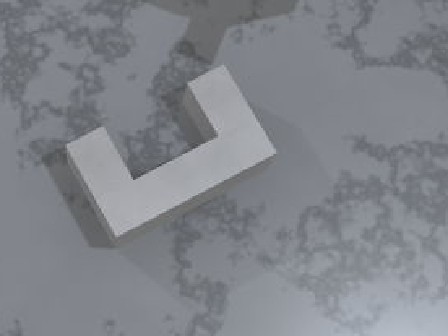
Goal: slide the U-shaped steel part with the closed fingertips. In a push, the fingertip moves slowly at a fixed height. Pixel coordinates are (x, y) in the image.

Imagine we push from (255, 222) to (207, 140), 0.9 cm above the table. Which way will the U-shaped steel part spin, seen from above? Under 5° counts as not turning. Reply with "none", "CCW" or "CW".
CCW
